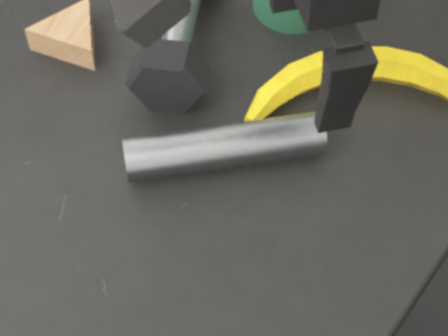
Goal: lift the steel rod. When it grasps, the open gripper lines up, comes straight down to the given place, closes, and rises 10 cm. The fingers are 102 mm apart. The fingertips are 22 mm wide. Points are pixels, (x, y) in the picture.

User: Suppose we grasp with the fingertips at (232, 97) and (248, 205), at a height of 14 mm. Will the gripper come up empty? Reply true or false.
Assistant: false
